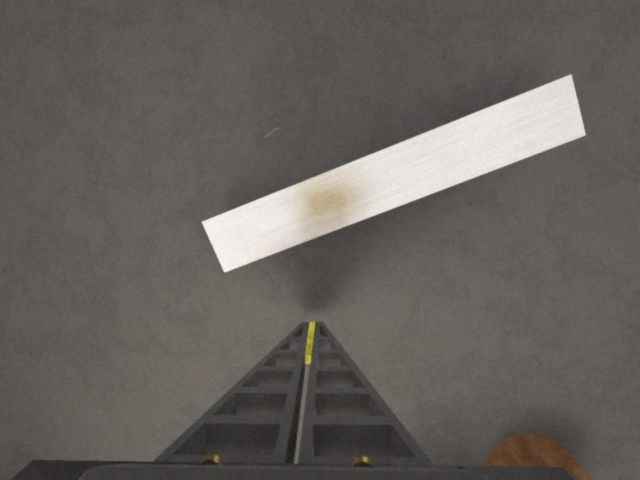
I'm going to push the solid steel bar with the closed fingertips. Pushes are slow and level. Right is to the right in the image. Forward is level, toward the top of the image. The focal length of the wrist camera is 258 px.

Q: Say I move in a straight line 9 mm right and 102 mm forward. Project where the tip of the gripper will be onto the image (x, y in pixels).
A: [327, 151]

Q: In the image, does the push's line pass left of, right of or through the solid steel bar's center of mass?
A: Left of it

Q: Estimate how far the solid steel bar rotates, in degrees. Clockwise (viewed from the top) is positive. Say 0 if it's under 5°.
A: 27
